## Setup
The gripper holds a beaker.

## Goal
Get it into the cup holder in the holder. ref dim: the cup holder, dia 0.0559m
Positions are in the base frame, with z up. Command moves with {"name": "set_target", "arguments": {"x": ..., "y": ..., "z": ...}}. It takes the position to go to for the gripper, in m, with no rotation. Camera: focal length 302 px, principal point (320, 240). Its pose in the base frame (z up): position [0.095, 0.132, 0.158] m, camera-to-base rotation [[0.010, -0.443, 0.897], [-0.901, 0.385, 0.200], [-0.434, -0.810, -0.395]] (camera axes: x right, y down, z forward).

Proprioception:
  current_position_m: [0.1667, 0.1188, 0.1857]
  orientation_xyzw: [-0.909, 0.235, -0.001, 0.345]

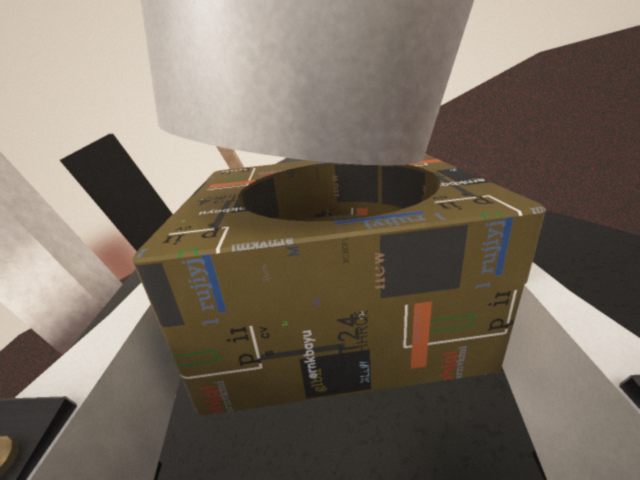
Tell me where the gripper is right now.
[0.1667, 0.1188, 0.1857]
